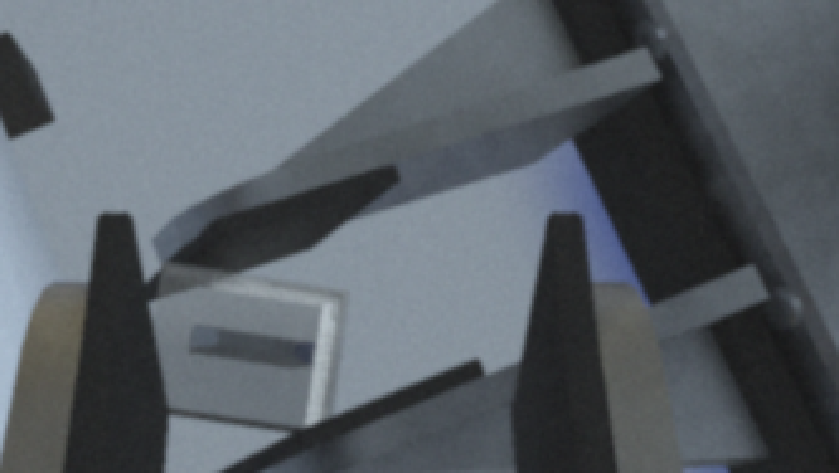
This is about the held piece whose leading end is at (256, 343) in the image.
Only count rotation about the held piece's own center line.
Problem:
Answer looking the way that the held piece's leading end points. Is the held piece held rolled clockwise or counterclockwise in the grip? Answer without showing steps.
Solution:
Counterclockwise
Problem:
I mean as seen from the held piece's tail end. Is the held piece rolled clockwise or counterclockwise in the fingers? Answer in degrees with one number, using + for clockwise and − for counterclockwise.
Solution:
-31
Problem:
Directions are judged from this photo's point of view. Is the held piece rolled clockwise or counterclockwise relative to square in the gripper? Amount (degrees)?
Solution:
Clockwise, 31°
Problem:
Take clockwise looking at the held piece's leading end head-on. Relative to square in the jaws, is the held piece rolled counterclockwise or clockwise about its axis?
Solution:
Clockwise
